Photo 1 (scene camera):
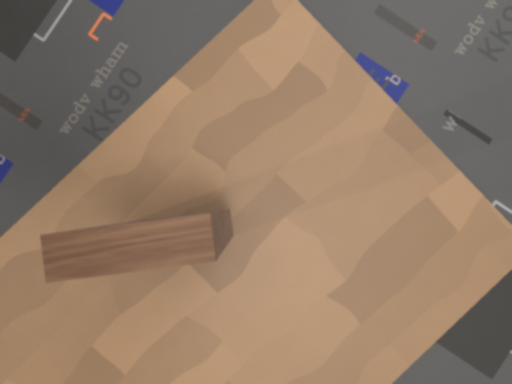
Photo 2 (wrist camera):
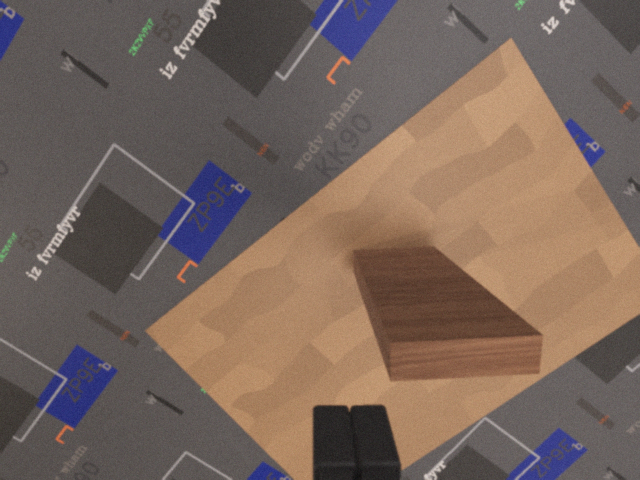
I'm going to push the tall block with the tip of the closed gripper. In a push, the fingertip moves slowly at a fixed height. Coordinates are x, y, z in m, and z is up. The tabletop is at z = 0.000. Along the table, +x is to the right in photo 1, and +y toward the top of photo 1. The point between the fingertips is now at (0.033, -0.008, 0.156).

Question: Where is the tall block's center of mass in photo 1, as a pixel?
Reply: (163, 235)
